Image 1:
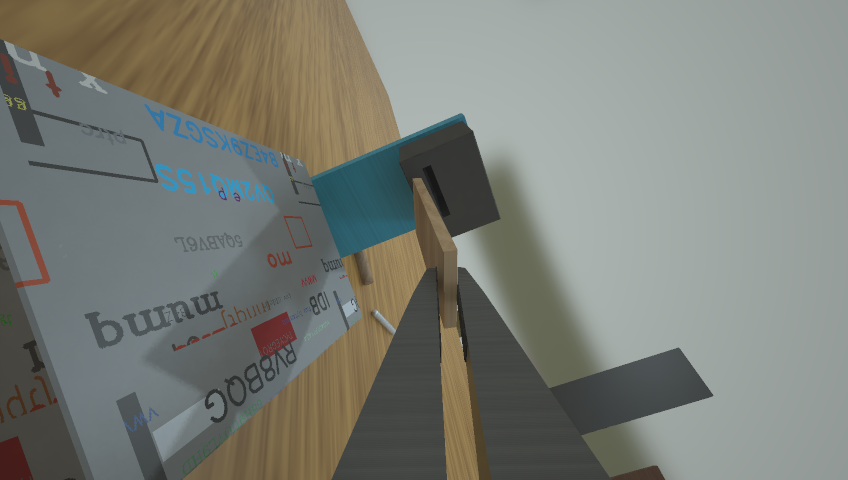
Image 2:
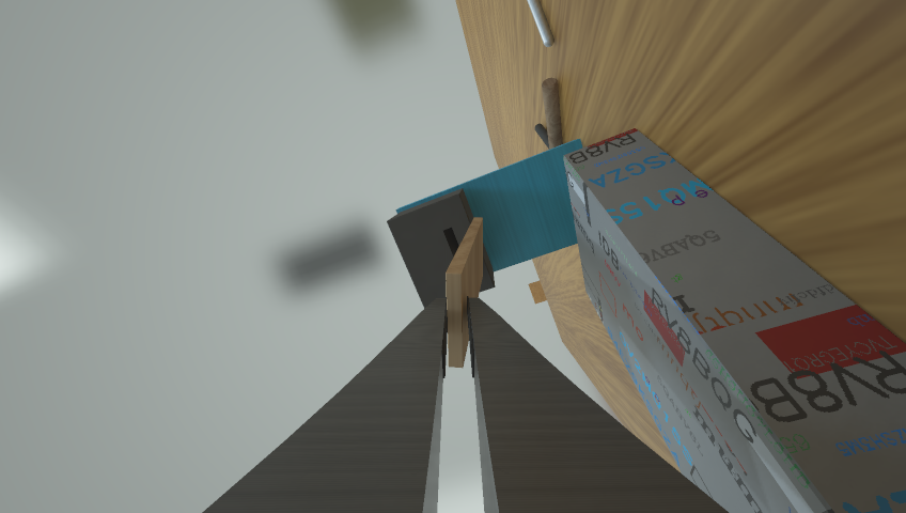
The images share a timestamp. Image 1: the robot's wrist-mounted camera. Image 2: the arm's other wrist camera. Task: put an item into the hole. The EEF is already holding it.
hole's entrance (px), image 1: (437, 192)
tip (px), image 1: (418, 205)
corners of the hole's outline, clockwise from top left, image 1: (422, 168), (430, 164), (450, 214), (442, 217)
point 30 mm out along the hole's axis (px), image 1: (442, 211)
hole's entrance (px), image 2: (458, 256)
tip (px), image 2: (478, 247)
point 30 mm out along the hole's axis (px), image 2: (454, 271)
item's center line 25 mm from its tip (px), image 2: (474, 260)
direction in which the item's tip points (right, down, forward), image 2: [0.15, -0.29, 0.95]
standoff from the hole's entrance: 4 mm
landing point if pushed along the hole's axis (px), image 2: (478, 245)
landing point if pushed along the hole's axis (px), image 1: (417, 203)
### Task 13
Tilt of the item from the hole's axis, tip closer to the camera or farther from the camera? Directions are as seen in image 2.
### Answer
closer
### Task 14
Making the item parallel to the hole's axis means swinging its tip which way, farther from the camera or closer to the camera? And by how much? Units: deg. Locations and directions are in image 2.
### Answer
3° farther
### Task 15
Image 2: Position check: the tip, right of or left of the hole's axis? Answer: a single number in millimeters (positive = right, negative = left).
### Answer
12
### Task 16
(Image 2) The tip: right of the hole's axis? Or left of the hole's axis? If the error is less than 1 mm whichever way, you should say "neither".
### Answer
right
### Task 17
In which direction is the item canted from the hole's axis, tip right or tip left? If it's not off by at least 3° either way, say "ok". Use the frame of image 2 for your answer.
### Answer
right
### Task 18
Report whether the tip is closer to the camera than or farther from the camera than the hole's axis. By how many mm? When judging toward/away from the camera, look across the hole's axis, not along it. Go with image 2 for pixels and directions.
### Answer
8 mm closer
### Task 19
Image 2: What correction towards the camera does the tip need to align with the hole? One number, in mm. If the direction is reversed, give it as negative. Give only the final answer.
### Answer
-8
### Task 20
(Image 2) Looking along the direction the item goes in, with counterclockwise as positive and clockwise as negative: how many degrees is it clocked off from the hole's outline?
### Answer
-20°
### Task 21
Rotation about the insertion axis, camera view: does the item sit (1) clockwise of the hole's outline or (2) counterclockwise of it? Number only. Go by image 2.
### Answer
1
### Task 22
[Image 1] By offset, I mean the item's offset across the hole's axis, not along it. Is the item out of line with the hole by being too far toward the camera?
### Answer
No
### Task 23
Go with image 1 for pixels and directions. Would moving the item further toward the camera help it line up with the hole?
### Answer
Yes
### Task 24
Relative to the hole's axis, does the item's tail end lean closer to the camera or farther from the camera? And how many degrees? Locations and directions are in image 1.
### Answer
1° closer
